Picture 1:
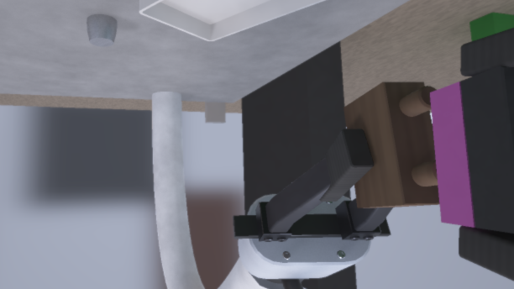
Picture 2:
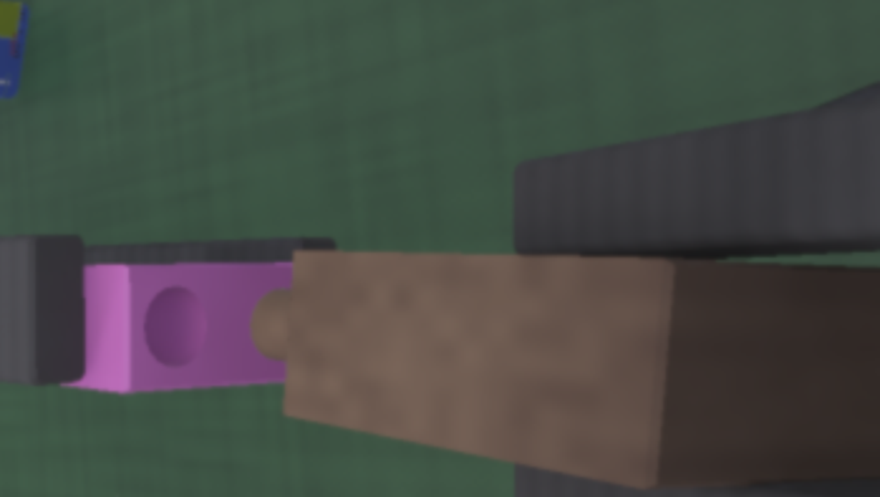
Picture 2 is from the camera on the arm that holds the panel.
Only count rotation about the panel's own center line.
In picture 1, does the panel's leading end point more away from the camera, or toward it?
Toward
